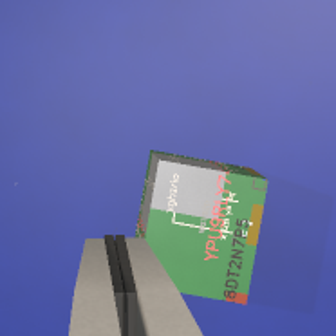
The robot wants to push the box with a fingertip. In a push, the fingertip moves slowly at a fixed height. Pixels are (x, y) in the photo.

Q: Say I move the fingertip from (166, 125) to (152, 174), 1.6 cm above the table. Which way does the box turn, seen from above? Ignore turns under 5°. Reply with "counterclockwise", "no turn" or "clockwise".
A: counterclockwise
